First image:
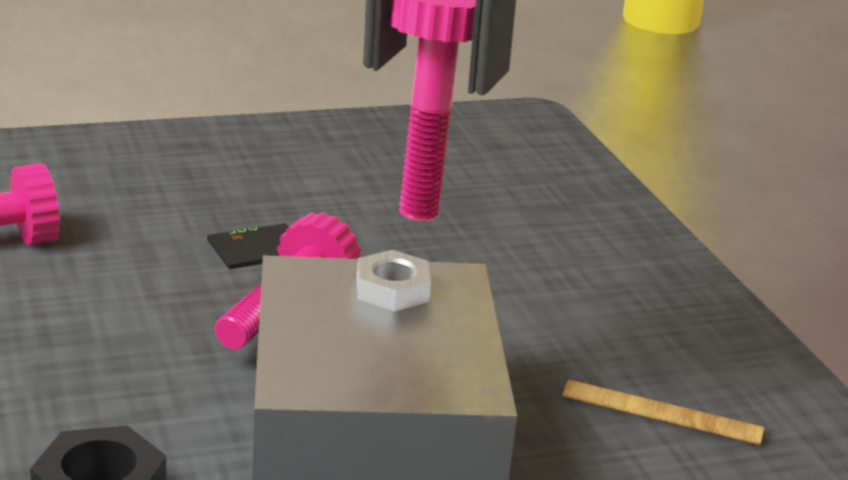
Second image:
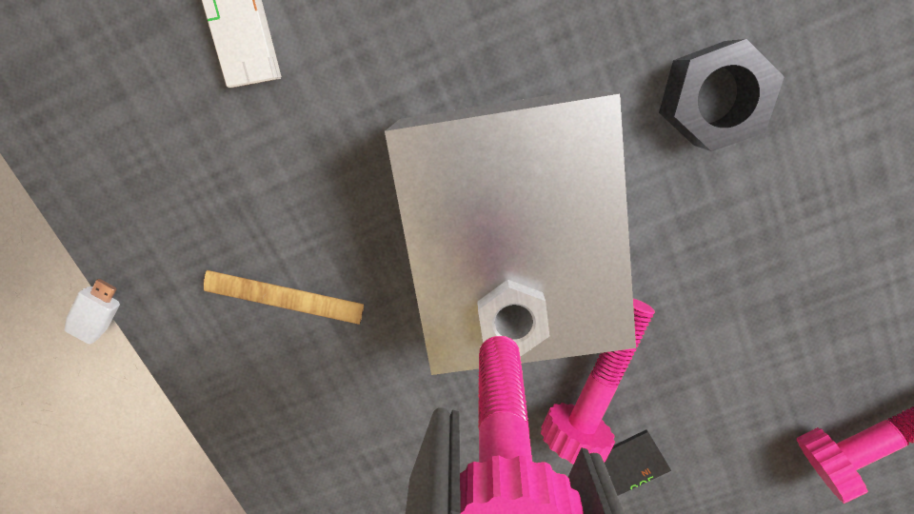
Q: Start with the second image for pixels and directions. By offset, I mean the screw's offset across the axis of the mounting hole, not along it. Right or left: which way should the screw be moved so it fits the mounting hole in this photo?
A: right
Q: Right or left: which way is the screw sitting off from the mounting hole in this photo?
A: left
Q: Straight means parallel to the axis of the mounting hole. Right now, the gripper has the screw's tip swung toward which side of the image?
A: Right
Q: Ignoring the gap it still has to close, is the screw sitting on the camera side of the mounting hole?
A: Yes
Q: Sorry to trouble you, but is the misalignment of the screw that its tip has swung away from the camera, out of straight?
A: No
